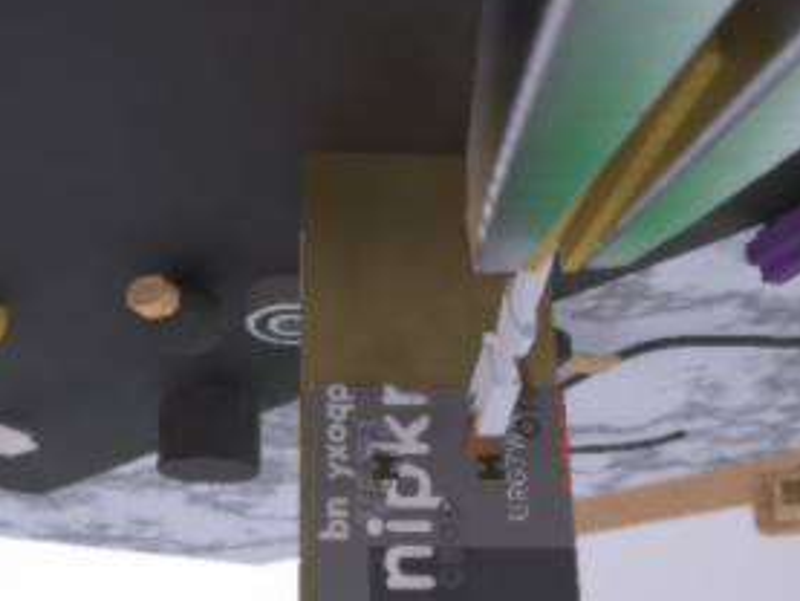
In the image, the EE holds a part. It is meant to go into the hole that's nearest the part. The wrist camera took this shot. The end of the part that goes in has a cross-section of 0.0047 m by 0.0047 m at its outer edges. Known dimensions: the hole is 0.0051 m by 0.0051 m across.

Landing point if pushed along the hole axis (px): (463, 462)
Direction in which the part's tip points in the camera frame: [-0.06, 0.54, 0.84]

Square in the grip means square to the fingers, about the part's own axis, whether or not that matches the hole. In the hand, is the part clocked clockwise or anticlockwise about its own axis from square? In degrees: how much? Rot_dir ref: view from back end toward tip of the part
Can't tell exactly from this view: probably between 8.0 degrees clockwise and 20.0 degrees anticlockwise. A closer look or another angle would help.

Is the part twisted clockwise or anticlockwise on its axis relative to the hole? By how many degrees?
Unclear from this view: probably between 0.0 degrees and 27.0 degrees anticlockwise. I'd look again from closer, or from another side.

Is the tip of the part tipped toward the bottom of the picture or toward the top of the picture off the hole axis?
Down

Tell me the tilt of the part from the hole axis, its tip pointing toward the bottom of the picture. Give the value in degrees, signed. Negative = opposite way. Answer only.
17.4
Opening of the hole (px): (491, 465)
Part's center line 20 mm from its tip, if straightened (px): (503, 406)

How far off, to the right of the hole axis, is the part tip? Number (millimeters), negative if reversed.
-5

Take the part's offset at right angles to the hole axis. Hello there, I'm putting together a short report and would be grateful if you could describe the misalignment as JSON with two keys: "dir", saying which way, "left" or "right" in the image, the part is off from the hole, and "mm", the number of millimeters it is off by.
{"dir": "left", "mm": 5}

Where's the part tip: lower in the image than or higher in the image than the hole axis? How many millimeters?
1 mm higher
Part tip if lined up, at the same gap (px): (505, 448)

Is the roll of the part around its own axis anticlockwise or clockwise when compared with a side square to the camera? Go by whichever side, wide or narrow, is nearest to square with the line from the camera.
Anticlockwise
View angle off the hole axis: 20.3 degrees
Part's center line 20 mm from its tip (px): (500, 371)
